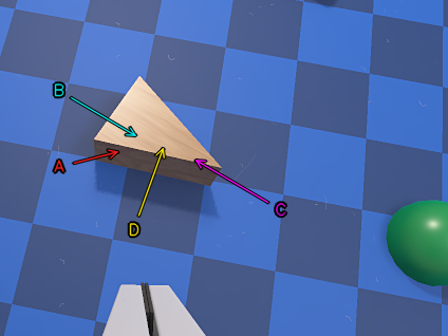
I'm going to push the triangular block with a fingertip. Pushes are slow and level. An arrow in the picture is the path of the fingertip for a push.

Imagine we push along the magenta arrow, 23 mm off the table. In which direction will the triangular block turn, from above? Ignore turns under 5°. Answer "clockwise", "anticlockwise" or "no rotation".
no rotation
